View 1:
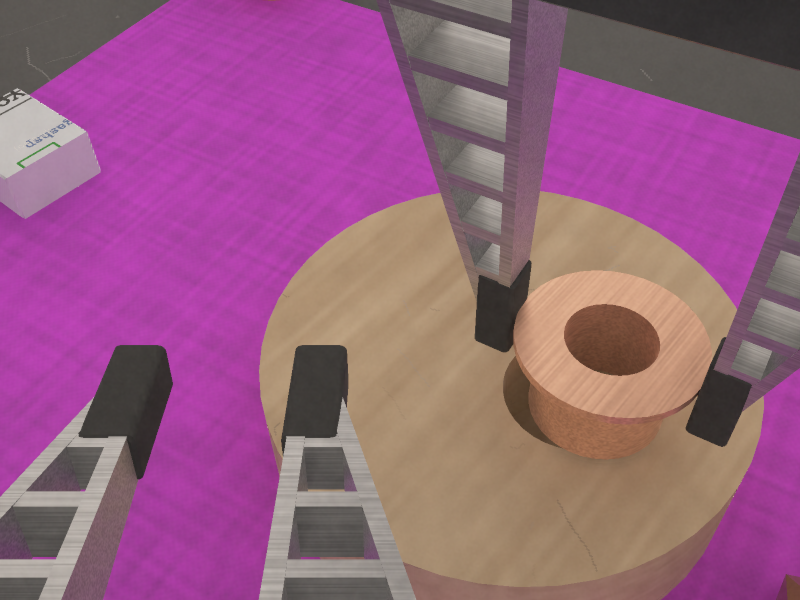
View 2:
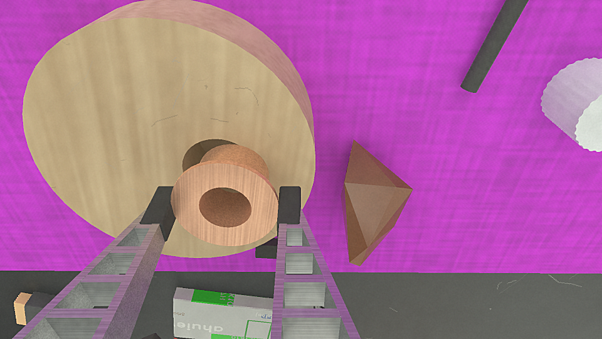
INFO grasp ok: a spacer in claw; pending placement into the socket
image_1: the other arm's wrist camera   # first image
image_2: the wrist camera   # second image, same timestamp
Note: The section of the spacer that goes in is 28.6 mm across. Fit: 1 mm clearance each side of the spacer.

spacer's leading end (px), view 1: (594, 403)
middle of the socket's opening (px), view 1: (572, 390)
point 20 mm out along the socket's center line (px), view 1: (585, 331)
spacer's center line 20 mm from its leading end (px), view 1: (610, 342)
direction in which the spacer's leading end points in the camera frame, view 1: [0.00, 0.69, 0.73]
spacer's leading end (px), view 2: (234, 174)
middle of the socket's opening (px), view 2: (220, 171)
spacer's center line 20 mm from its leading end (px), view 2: (225, 206)
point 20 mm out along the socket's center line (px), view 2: (210, 203)
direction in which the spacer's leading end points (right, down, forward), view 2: [0.00, -0.56, 0.83]
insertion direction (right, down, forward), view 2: [0.00, -0.59, 0.81]
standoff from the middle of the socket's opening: 0.6 mm
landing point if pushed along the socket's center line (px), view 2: (234, 173)
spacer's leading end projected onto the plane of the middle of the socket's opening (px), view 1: (594, 404)

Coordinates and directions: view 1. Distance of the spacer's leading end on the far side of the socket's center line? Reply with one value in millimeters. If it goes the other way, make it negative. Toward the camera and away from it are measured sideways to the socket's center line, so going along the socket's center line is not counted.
-2.4

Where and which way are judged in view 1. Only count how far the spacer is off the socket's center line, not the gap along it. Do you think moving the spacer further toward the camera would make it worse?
Yes
